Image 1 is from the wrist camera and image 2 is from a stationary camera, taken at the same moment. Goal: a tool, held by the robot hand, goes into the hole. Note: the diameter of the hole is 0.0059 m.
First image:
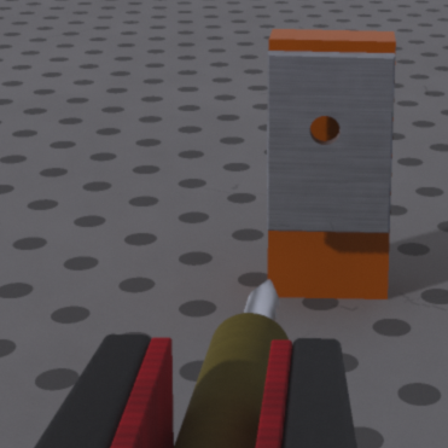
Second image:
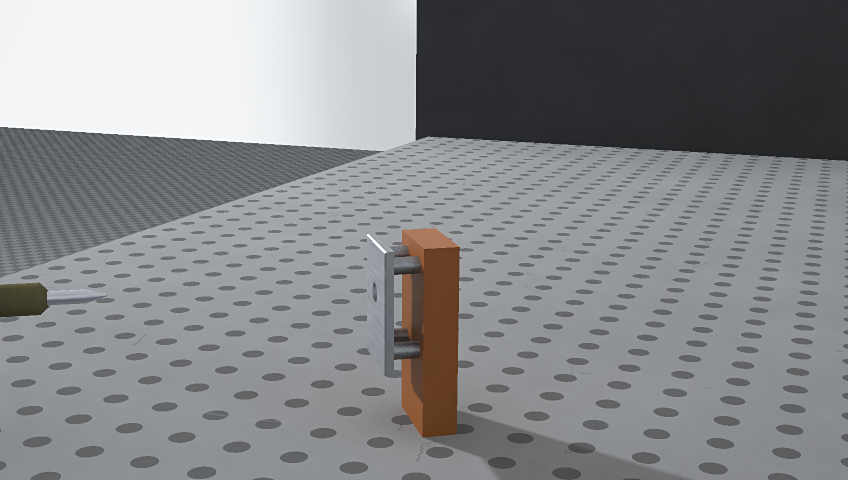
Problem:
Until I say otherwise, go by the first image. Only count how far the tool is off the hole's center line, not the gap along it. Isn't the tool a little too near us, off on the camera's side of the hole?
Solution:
Yes

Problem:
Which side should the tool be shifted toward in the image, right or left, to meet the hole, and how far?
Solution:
Right, 6 mm

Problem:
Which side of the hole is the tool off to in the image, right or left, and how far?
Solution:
Left, 6 mm

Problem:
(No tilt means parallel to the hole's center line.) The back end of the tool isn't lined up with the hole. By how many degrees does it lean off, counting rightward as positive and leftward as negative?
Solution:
-2°

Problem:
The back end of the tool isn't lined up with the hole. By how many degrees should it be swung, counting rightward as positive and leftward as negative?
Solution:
+2°
